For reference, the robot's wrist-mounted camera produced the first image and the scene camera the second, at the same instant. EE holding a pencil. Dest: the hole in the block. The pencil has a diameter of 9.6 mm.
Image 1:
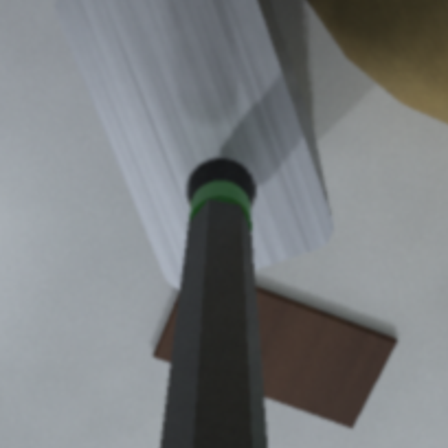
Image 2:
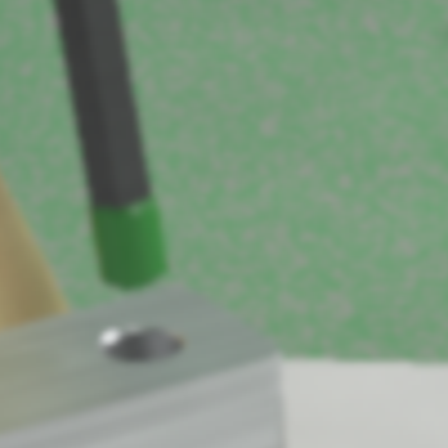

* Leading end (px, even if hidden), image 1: [220, 209]
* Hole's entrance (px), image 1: [221, 191]
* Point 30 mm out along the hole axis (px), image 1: [218, 259]
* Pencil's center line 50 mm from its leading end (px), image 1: [218, 311]
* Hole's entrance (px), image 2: [142, 344]
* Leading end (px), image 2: [135, 278]
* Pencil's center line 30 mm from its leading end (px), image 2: [98, 72]
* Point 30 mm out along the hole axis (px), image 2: [129, 138]
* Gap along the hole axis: 9.8 mm
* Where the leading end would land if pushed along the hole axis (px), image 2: [139, 345]
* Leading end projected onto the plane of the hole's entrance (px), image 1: [221, 189]

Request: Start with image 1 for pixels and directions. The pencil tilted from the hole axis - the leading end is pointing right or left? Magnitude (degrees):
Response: Left, 0.3°

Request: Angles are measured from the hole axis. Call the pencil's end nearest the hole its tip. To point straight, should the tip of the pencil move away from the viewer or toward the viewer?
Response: toward

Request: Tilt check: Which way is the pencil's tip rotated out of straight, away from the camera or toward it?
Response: The tip is rotated 6.0° away from the camera.

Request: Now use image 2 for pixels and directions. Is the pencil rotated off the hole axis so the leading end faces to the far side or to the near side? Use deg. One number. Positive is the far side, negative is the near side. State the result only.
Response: 0.3
